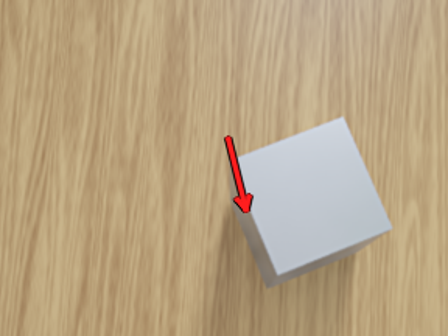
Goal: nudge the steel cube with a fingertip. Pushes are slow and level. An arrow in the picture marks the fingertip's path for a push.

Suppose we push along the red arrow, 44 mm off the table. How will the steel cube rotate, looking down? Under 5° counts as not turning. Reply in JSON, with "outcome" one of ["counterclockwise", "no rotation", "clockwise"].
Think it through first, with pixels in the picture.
The push goes from (228, 138) to (246, 209).
In the picture, it goes mostly down.
The center of mass is at (300, 212). Projected to the push's height, it's at (304, 205).
The push's line passes left of the center of mass.
Pushing down, left of the center of mass, turns it counterclockwise.
Answer: {"outcome": "counterclockwise"}
